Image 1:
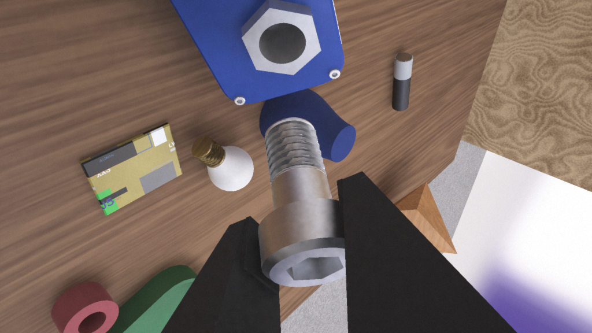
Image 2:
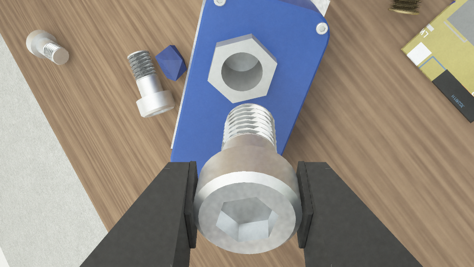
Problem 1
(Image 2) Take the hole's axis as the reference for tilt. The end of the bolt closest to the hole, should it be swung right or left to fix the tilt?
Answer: It should be swung left.

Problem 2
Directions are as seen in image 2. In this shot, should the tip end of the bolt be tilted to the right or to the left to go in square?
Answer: It should be tilted to the left.

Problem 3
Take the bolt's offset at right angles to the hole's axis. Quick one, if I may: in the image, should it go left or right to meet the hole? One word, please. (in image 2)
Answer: left

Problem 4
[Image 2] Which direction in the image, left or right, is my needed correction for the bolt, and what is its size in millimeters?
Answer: Left, 1.9 mm
